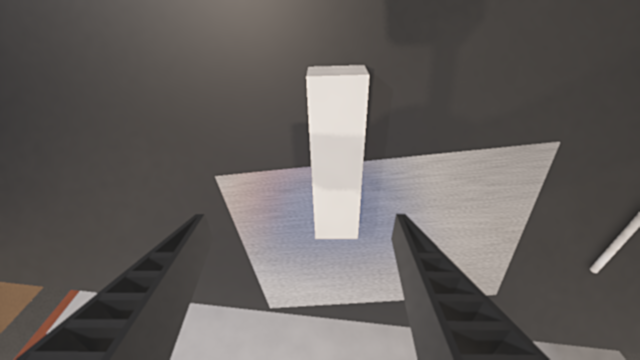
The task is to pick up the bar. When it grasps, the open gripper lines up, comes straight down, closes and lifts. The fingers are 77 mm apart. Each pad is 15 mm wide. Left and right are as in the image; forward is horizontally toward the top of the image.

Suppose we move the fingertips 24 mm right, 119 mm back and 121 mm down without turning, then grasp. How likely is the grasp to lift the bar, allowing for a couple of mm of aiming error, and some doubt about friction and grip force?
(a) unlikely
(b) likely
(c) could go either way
b

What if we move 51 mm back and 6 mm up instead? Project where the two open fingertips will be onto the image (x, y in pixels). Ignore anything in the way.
(228, 307) and (380, 308)

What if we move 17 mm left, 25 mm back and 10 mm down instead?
(194, 247) and (347, 247)
